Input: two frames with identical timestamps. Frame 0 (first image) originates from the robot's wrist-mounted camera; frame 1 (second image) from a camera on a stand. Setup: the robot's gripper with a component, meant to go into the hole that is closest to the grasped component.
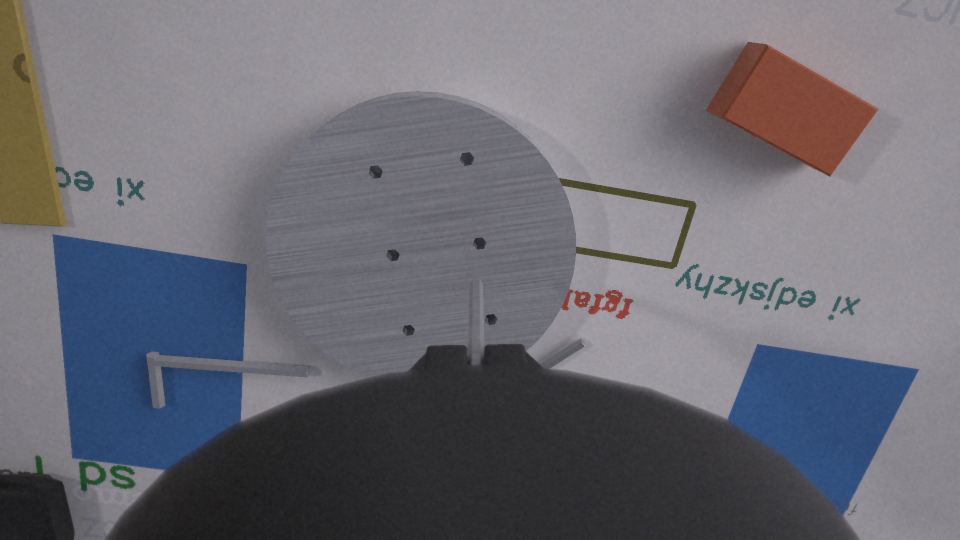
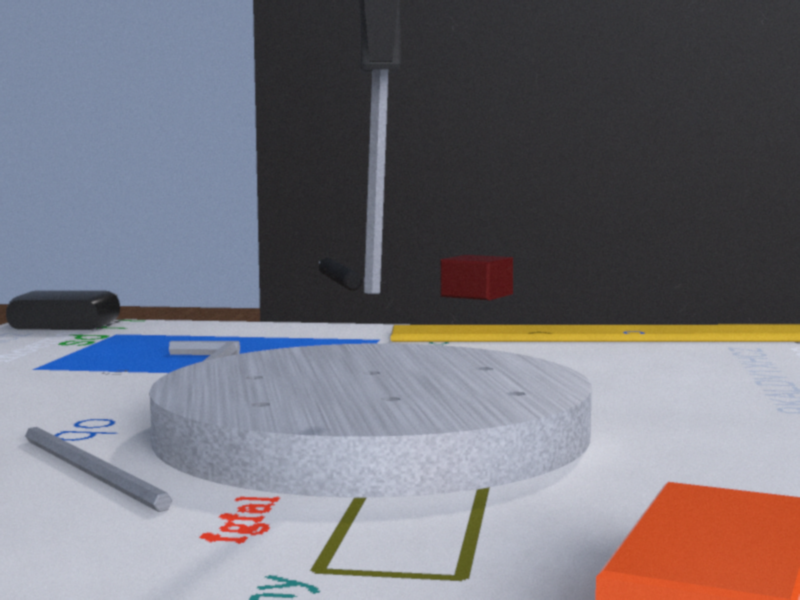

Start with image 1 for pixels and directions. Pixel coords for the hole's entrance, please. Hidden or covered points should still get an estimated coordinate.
(479, 243)

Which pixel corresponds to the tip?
(476, 283)

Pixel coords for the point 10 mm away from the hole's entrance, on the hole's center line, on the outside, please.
(480, 256)

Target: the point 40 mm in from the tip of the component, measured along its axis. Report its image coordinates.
(476, 352)

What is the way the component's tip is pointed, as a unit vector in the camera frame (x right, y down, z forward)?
[-0.01, -0.35, 0.94]

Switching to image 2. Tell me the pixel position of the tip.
(371, 292)

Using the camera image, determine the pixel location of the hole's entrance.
(390, 398)

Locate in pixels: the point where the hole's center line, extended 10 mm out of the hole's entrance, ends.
(390, 348)

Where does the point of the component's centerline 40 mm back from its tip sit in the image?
(379, 82)

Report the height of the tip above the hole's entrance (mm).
20.8 mm

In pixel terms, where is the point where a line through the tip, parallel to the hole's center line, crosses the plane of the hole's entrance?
(372, 397)

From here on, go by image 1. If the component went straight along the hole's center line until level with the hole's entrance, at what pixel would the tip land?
(475, 254)

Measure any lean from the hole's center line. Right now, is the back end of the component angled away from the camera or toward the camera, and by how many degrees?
Toward the camera, 2.6 degrees

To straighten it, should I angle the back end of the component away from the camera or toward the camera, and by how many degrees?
Away from the camera, 2.6 degrees

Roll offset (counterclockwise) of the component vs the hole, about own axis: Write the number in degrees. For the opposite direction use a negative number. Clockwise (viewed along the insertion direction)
-7.3

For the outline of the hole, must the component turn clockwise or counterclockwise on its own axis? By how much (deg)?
Counterclockwise, 7.3°

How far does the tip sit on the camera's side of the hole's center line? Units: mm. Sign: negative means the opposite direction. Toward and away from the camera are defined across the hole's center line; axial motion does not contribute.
-3.4

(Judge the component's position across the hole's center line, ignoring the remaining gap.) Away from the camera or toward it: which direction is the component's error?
Away from the camera.

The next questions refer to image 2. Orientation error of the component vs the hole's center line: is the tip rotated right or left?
Left

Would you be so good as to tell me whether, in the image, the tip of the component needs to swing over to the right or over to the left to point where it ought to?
It needs to swing 2.6° over to the right.
